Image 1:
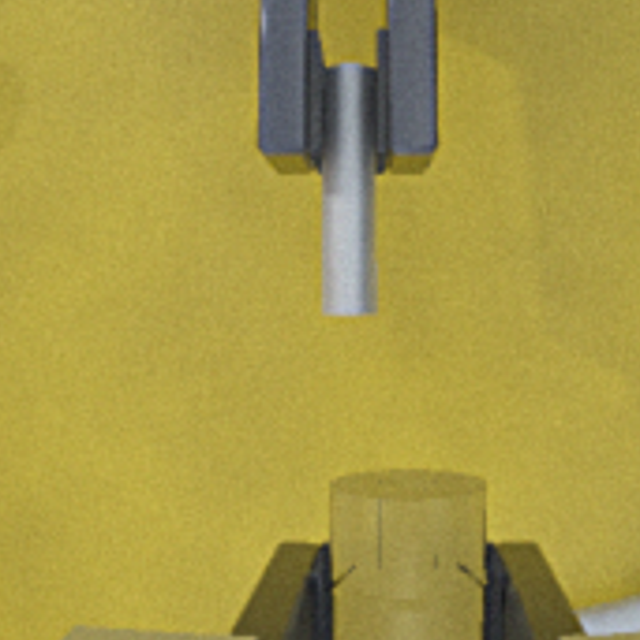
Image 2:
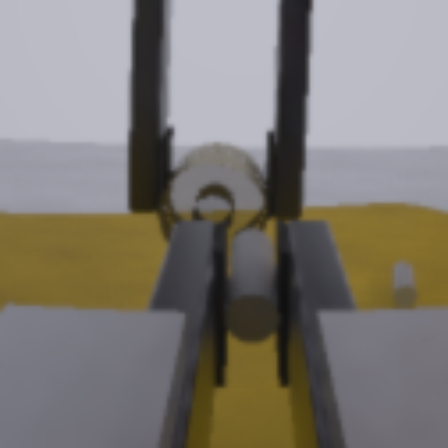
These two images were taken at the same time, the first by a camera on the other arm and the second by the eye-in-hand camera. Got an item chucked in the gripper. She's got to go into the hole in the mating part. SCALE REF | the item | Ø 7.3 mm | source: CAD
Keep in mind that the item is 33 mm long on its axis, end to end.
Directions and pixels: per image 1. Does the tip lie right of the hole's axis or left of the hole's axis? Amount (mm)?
8 mm left
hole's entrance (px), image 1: (408, 483)
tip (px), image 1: (349, 314)
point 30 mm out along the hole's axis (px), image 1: (407, 260)
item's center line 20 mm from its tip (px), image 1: (349, 165)
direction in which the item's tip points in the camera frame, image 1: [0.00, 1.00, 0.00]
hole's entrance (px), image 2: (212, 216)
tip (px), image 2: (251, 249)
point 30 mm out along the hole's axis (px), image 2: (204, 261)
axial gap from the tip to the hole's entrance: 23 mm
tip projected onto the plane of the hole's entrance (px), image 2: (251, 216)
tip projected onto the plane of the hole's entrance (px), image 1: (351, 483)
